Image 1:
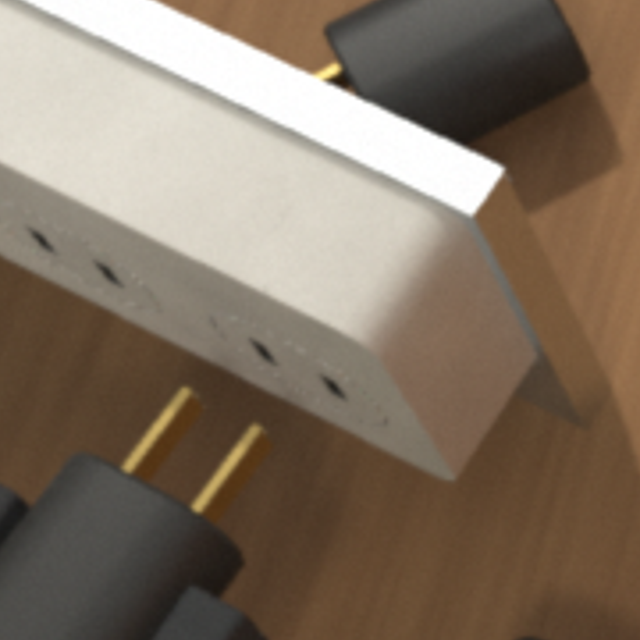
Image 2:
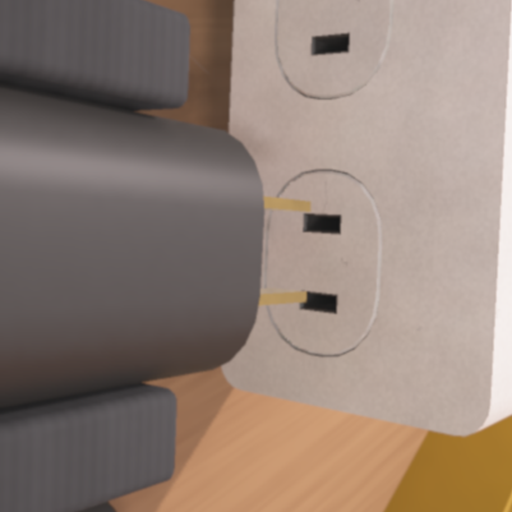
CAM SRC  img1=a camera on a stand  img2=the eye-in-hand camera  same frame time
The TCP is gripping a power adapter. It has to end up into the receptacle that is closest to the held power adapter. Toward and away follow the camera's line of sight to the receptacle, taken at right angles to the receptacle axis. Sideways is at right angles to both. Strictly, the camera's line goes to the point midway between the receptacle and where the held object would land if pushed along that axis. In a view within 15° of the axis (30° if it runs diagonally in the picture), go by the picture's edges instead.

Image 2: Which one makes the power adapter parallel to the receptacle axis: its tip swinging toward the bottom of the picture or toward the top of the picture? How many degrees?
1.0° up

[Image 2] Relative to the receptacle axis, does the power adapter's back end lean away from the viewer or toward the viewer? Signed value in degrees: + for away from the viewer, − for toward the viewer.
-1.5

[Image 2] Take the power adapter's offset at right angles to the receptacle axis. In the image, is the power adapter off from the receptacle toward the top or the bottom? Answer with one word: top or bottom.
top

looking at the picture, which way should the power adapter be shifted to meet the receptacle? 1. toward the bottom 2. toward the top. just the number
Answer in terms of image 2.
1

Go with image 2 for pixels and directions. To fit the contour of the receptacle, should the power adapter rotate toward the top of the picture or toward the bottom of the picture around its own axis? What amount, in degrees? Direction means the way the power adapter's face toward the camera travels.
0.5° down

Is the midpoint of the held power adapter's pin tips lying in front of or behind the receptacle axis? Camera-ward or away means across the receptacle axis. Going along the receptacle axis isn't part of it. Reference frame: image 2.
in front

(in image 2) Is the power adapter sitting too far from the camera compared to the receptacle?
No

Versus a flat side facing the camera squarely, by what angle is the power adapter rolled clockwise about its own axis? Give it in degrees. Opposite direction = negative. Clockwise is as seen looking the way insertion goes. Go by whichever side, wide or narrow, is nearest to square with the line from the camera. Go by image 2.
2.3
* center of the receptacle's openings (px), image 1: [298, 369]
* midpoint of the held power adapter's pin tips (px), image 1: [230, 414]
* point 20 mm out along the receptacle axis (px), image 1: [218, 484]
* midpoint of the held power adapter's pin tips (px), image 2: [293, 250]
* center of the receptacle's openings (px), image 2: [320, 262]
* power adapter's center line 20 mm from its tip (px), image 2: [172, 248]
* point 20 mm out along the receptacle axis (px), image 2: [218, 266]
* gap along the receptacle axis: 11.3 mm
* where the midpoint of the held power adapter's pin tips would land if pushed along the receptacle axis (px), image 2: [345, 250]
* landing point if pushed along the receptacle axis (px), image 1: [275, 349]

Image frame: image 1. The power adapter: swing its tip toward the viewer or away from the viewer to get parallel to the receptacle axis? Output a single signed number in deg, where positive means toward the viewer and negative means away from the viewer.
0.8

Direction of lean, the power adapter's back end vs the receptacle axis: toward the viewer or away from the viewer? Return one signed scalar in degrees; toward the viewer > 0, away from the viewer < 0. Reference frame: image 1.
0.8
